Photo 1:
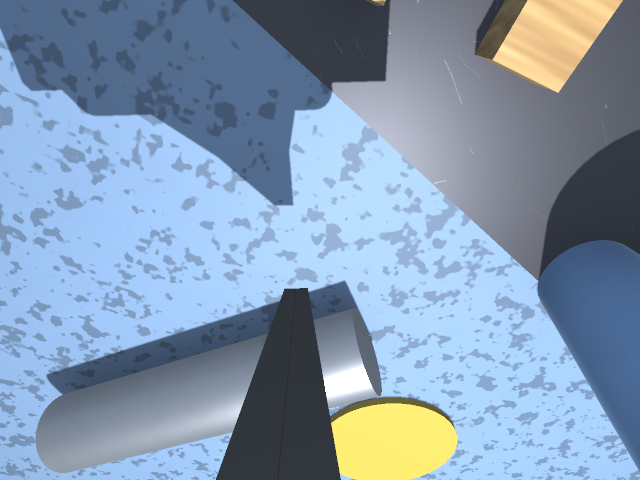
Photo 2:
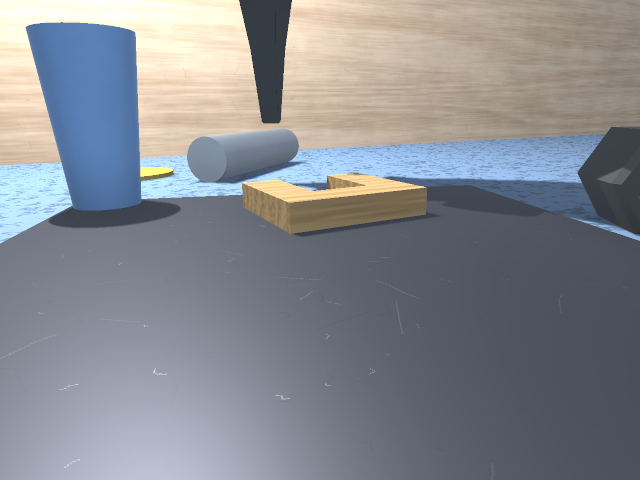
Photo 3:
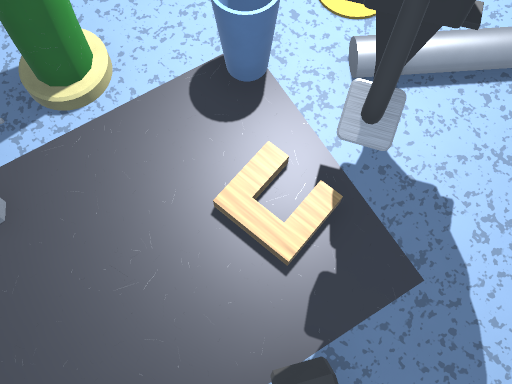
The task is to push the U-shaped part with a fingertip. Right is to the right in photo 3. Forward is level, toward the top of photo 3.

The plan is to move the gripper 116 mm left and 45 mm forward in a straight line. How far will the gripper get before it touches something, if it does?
About 95 mm
